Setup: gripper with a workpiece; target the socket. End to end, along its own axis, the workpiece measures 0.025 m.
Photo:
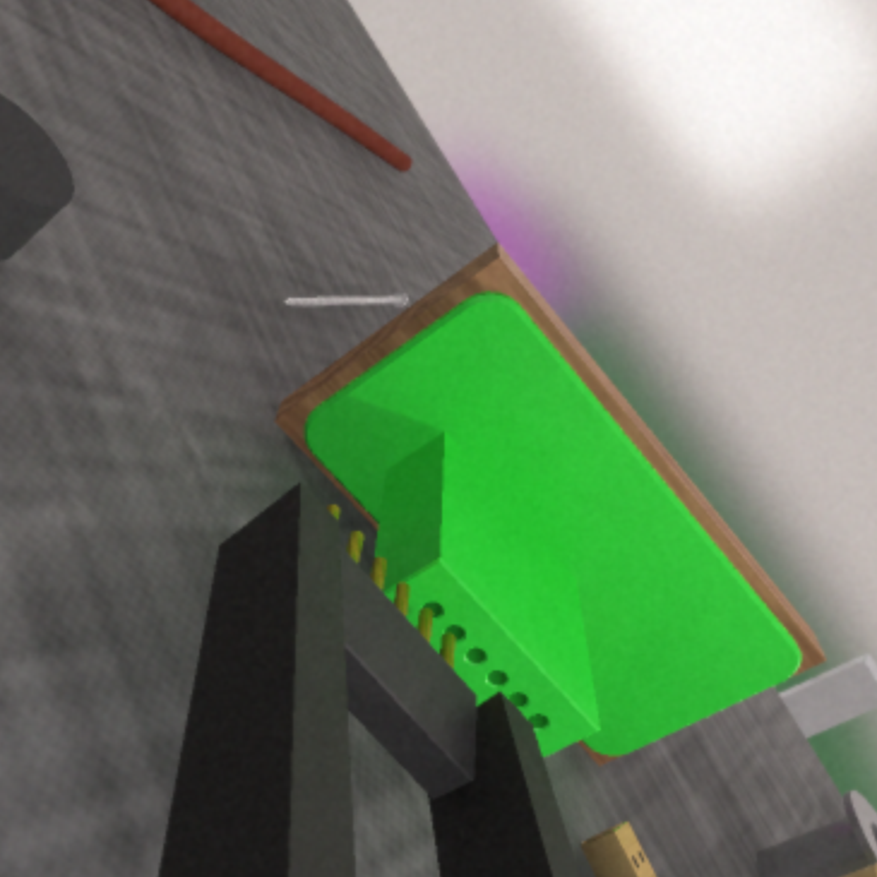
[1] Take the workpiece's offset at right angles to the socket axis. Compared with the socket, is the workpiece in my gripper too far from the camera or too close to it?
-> It's too close to the camera.
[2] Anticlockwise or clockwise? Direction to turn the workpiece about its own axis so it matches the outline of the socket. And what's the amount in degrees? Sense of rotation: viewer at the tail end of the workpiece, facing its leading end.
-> 0°
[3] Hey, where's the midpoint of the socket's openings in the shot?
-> (486, 668)
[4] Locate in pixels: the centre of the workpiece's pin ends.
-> (391, 575)
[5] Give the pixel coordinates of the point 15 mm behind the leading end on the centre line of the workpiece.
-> (379, 644)
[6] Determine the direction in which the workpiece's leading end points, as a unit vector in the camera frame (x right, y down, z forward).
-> [0.17, -0.40, 0.90]
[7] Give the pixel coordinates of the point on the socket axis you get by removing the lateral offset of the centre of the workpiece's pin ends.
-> (486, 677)
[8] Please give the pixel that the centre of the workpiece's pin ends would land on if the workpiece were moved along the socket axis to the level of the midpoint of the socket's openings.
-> (392, 567)
